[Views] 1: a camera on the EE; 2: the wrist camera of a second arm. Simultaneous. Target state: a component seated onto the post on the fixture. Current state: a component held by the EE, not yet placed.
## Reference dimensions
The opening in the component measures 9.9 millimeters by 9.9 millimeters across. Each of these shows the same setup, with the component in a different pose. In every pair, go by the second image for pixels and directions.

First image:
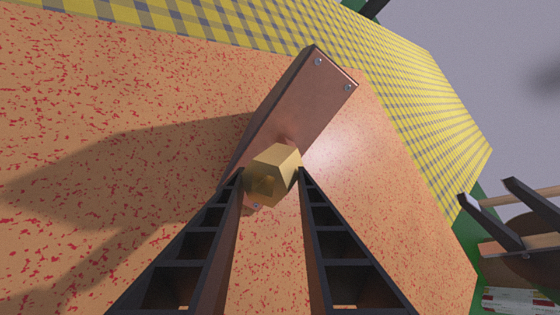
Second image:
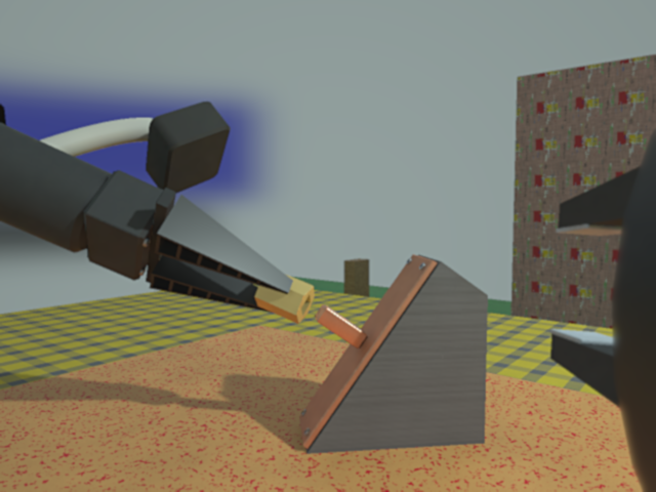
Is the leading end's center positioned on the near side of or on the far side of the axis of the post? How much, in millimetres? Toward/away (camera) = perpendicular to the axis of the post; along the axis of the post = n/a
4.9 mm to the far side
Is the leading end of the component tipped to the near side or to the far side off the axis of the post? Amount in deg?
25.4° to the near side
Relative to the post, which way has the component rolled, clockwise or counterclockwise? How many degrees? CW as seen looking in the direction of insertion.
27.9° counterclockwise
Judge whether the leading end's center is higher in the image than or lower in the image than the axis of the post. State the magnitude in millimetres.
1.0 mm lower
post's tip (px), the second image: [318, 311]
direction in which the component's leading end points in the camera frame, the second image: [0.90, 0.35, -0.27]
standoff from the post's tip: 7.1 mm

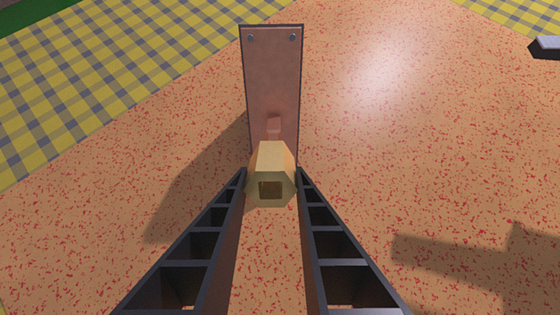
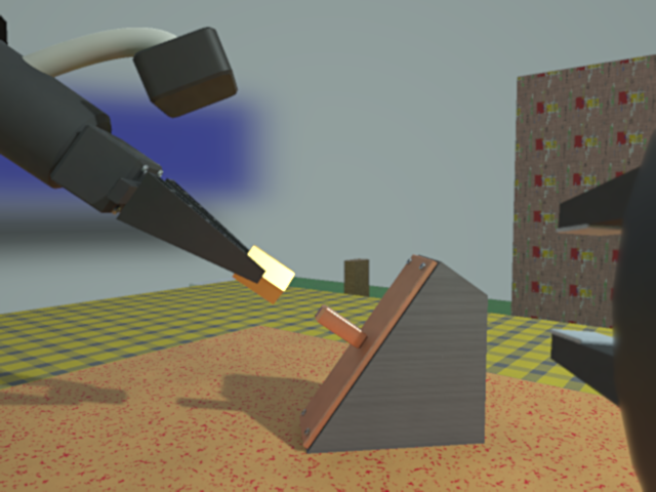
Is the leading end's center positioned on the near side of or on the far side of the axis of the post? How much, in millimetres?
0.0 mm
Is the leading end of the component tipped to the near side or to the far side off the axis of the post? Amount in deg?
0.0°
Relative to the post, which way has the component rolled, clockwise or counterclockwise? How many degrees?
0.0°
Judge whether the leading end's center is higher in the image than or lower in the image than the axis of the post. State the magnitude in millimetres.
0.0 mm
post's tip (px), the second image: [318, 311]
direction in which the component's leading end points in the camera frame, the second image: [0.81, 0.57, 0.14]
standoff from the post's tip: 23.7 mm

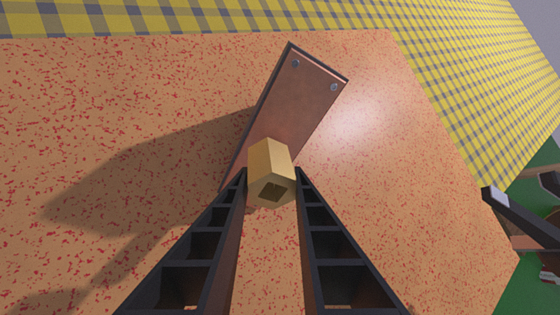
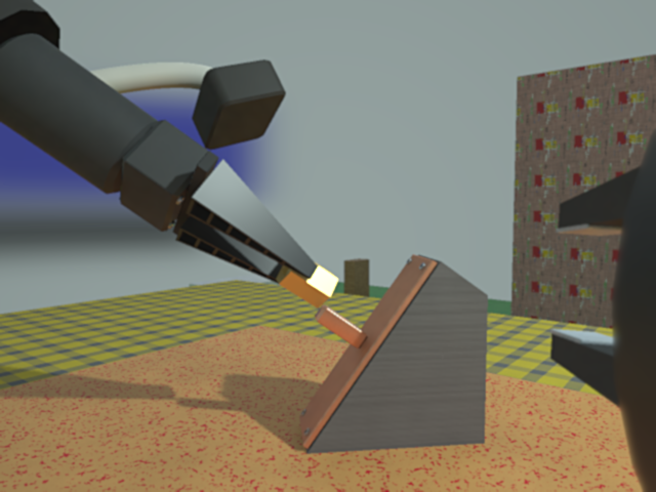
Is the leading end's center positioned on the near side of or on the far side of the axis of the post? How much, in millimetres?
6.1 mm to the far side
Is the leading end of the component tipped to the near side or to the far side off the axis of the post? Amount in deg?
9.0° to the far side
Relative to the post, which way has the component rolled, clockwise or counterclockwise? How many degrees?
1.5° clockwise
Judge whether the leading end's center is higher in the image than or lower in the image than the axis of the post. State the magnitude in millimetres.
11.6 mm higher
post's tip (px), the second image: [318, 311]
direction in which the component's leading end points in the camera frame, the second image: [0.79, 0.54, 0.29]
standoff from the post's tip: 1.9 mm

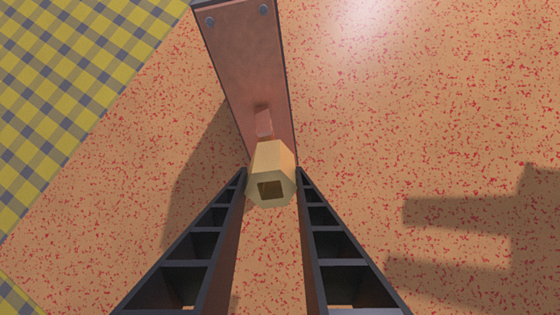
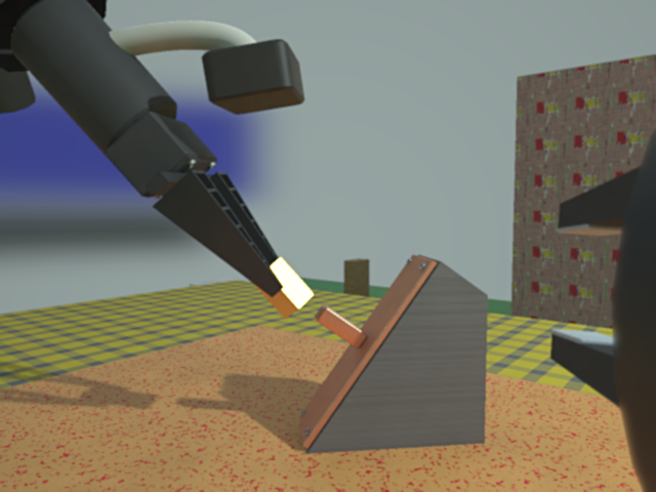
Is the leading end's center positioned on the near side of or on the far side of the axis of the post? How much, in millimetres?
1.5 mm to the near side
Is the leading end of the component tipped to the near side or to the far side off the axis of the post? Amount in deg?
3.2° to the near side
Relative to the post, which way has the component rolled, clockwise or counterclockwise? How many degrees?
1.0° clockwise
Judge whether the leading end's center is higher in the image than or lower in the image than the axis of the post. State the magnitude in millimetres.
3.3 mm lower
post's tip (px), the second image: [318, 311]
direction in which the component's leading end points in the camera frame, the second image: [0.66, 0.75, 0.05]
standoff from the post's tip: 11.1 mm
